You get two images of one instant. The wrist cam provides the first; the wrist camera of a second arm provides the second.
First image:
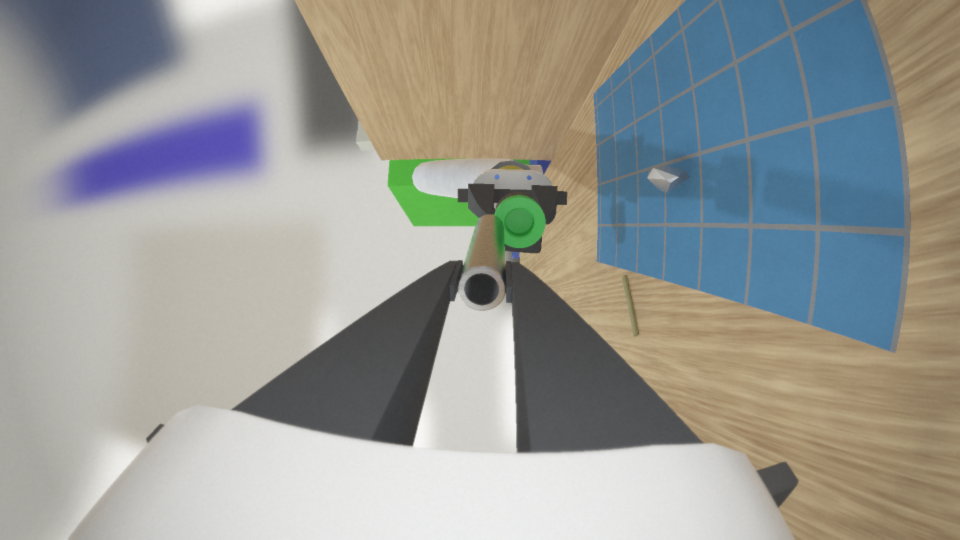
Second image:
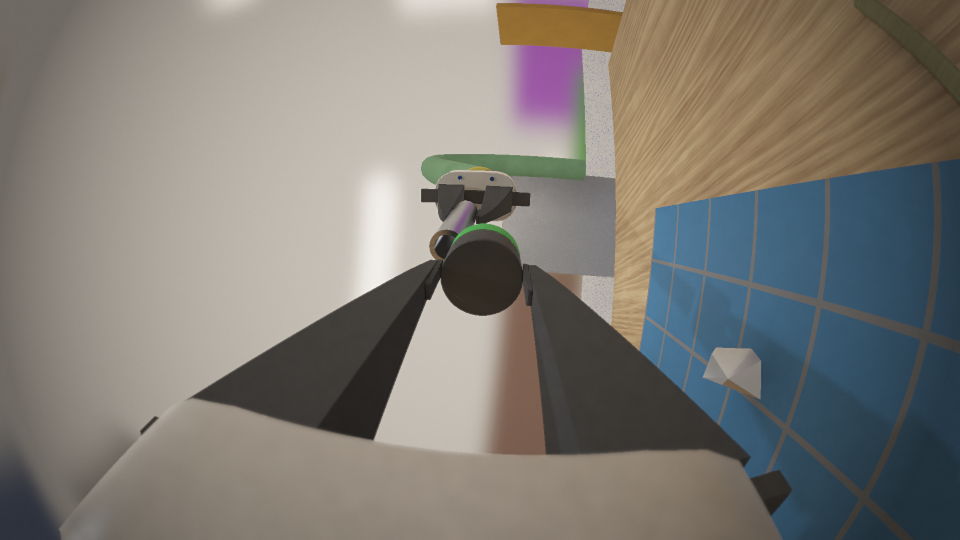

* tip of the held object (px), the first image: (489,228)
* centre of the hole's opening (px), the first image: (519,223)
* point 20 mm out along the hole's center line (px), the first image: (521,230)
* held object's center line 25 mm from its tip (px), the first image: (488,238)
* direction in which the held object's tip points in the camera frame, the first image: [0.06, -0.32, 0.94]
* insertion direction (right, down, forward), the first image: [0.06, -0.32, 0.94]
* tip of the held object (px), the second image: (446,247)
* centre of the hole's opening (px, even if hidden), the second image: (484,258)
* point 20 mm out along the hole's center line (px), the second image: (486,246)
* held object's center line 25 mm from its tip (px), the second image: (453,235)
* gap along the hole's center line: 0.8 cm
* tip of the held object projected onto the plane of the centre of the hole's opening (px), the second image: (444,251)
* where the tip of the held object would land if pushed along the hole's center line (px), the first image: (489,225)
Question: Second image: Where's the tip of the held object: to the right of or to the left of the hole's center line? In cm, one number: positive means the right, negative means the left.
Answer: -2.0
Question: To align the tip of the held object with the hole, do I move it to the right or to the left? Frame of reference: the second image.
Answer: right
